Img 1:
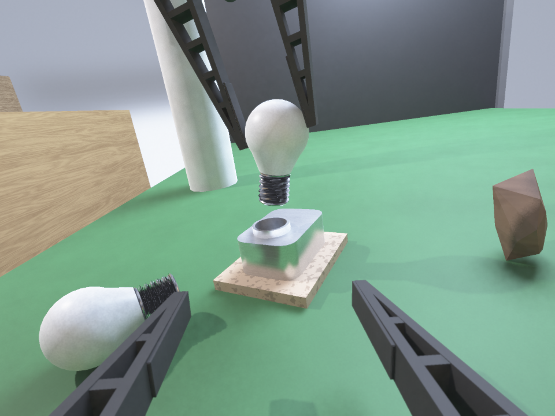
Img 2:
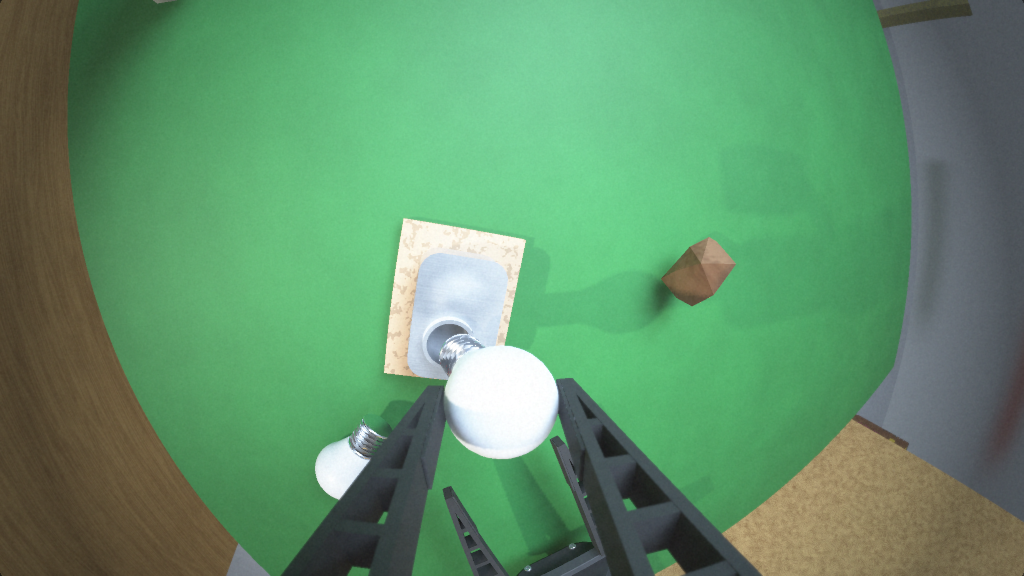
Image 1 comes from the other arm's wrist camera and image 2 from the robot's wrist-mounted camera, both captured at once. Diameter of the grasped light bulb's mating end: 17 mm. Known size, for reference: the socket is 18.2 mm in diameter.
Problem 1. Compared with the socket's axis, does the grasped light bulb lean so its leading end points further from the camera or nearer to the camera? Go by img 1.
Further
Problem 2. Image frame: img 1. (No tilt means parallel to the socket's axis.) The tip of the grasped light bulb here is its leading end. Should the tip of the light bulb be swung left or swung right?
It should be swung right.
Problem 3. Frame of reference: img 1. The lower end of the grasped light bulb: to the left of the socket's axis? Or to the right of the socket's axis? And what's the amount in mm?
3 mm right
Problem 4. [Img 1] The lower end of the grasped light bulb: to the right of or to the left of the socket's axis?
Right
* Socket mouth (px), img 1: (270, 223)
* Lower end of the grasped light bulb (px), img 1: (273, 201)
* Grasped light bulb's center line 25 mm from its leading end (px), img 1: (275, 156)
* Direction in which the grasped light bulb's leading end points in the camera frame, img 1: [-0.06, 0.93, 0.37]
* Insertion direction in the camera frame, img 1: [0.13, 0.94, 0.31]
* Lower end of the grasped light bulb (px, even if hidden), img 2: (460, 354)
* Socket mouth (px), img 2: (449, 345)
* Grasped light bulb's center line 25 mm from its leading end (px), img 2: (485, 384)
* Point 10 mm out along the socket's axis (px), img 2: (451, 355)
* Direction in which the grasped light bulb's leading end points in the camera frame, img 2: [-0.43, -0.21, 0.88]
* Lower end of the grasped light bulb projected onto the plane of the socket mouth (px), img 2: (456, 342)
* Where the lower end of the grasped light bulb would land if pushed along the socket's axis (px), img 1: (276, 222)
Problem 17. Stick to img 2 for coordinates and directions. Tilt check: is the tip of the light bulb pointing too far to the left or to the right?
left
